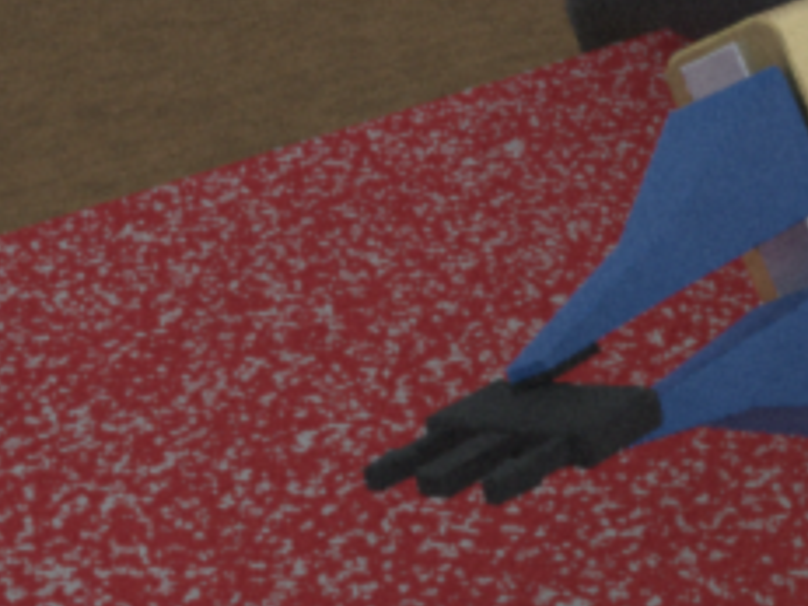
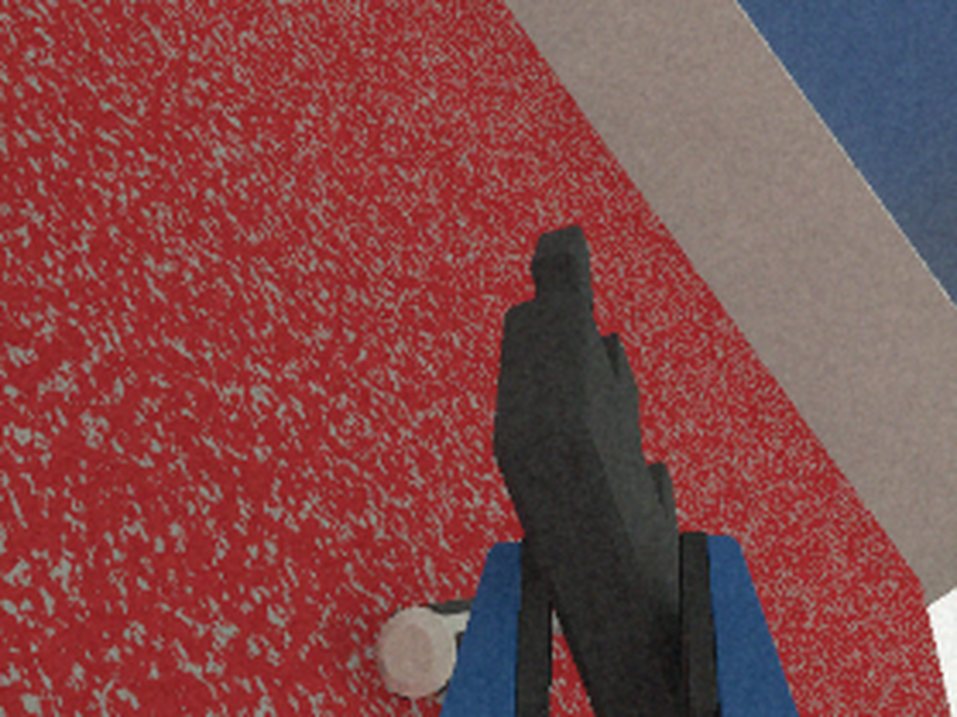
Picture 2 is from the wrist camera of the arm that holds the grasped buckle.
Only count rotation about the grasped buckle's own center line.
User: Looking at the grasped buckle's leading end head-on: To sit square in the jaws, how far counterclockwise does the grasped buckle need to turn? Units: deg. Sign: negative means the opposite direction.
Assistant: 17
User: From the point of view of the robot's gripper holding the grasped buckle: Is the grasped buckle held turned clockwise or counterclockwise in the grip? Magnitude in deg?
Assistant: 17 degrees counterclockwise
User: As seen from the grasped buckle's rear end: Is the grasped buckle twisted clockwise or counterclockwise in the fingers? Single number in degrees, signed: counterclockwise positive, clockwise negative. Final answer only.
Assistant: 17
